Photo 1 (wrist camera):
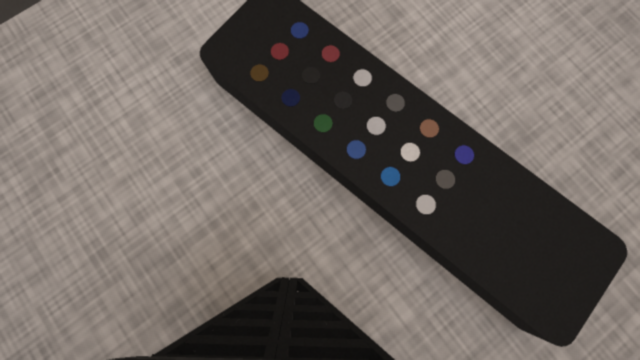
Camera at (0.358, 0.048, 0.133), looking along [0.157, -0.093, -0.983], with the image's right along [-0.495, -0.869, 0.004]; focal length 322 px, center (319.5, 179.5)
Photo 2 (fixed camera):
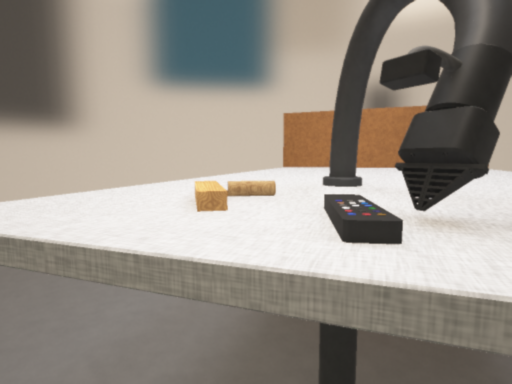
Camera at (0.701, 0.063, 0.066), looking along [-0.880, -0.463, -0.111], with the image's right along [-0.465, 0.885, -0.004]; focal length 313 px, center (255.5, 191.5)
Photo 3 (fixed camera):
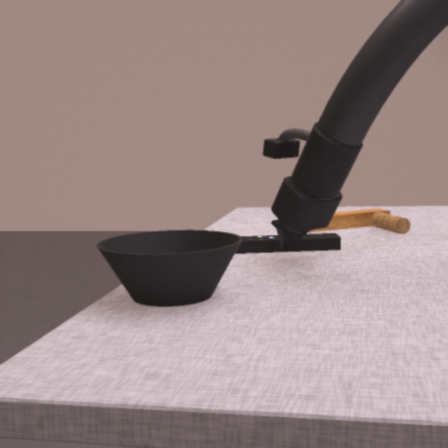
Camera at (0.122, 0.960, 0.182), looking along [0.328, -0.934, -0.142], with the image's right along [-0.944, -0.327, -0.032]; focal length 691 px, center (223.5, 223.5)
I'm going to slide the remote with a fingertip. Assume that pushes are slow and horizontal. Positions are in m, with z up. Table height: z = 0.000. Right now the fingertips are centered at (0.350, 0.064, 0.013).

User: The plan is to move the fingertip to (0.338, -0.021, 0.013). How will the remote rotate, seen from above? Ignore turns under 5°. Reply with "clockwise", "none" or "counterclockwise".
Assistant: counterclockwise

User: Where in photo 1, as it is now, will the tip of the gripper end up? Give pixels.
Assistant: (503, 195)

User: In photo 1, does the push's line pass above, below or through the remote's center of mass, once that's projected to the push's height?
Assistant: Below it

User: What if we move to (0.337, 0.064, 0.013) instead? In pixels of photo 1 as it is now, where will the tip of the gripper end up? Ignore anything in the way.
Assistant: (308, 316)

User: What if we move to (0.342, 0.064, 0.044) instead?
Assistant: (295, 327)

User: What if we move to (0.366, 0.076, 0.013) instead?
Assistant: (239, 259)

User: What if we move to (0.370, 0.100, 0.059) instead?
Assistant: (83, 313)

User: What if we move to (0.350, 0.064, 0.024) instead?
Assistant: (286, 287)
